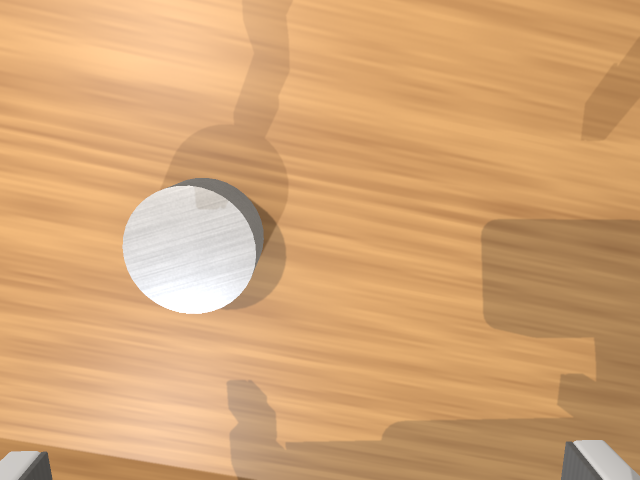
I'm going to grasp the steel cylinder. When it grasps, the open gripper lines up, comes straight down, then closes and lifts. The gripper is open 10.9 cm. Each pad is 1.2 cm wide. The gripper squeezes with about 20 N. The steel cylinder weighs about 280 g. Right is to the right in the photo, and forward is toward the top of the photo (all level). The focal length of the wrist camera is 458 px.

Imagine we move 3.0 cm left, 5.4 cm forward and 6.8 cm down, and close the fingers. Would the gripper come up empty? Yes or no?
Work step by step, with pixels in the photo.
Open fingertips: (52, 183) and (383, 177)
Their height above the table: 2.0 cm
Way in: clear.
The fingers overlap it by 0.3 cm from their tips.
They only catch its edge, so the first finger pushes it aside.
Answer: Yes
